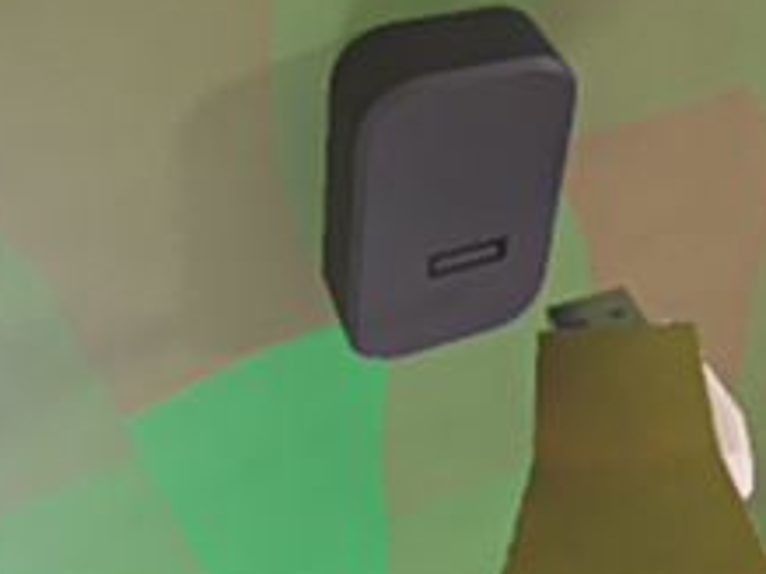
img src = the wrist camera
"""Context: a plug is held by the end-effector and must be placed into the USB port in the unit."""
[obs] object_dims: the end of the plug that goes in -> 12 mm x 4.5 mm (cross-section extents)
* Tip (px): (585, 308)
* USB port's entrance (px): (468, 257)
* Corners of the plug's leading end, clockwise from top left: (544, 306), (624, 284), (625, 310), (547, 333)
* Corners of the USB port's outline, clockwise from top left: (428, 254), (510, 233), (506, 259), (425, 281)
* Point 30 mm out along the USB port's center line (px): (560, 429)
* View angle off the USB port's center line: 51.6 degrees
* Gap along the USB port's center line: 12 mm
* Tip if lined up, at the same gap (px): (502, 320)
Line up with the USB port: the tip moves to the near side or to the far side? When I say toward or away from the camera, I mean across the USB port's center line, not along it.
Near side
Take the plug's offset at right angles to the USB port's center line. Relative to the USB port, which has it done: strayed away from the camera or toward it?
away
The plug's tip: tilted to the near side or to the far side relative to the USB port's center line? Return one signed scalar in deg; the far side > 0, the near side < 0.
16.6
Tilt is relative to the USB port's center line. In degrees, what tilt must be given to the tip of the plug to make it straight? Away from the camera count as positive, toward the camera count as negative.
-16.6°
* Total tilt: 16.7 degrees
